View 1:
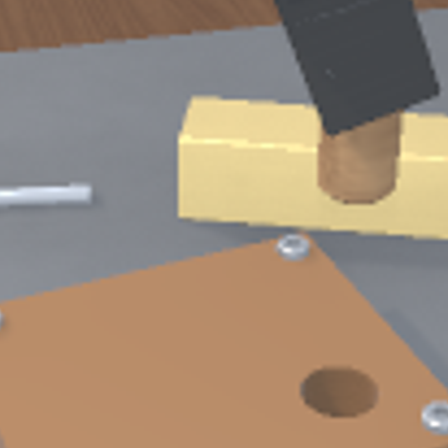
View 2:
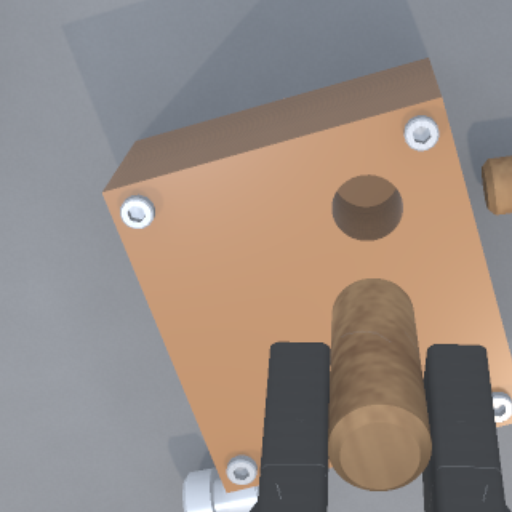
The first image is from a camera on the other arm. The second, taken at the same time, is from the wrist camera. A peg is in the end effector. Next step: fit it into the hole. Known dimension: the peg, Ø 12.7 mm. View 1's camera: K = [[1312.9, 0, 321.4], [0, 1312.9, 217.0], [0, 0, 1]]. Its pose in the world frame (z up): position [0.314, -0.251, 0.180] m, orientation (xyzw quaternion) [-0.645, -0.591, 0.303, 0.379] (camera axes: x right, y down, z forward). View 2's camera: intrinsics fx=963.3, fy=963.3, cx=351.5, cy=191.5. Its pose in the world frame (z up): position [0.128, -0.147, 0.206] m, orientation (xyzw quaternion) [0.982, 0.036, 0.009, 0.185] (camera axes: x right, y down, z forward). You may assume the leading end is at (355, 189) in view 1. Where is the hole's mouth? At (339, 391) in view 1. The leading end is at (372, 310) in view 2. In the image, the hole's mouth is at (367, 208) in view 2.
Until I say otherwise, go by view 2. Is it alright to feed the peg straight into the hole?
Yes. It's lined up and straight, so guide it straight in.
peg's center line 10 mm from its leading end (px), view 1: (360, 133)
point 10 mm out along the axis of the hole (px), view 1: (343, 346)
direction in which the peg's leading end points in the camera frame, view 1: [-0.06, 0.85, 0.53]
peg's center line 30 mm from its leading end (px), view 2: (378, 423)
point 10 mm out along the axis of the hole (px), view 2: (368, 228)
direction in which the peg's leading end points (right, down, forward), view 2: [0.00, -0.36, 0.93]
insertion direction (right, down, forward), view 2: [0.00, -0.36, 0.93]
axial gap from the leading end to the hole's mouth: 41 mm
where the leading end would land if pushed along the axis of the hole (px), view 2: (367, 209)
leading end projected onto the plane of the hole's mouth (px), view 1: (338, 391)
